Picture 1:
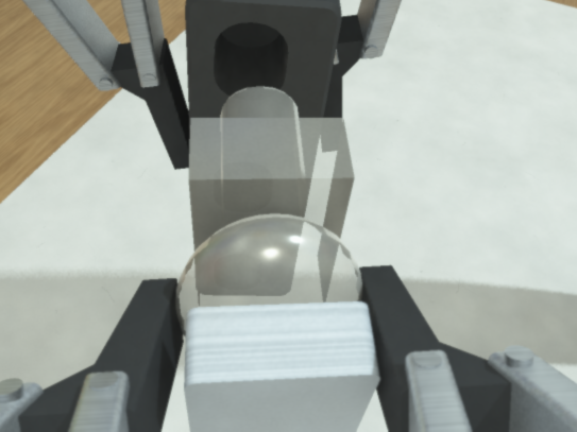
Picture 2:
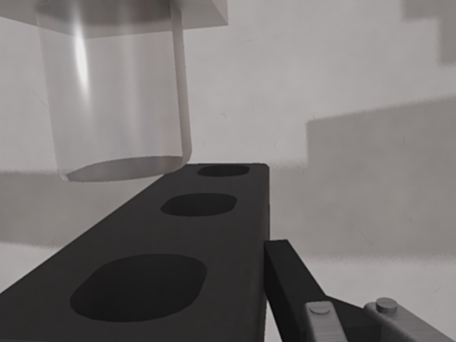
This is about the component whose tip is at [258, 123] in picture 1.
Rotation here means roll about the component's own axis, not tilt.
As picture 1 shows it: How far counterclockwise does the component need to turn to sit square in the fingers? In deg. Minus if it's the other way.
5
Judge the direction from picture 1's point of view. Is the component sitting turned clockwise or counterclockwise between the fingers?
clockwise
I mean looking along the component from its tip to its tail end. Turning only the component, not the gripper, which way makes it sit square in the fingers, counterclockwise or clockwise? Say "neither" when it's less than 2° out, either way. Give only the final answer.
clockwise
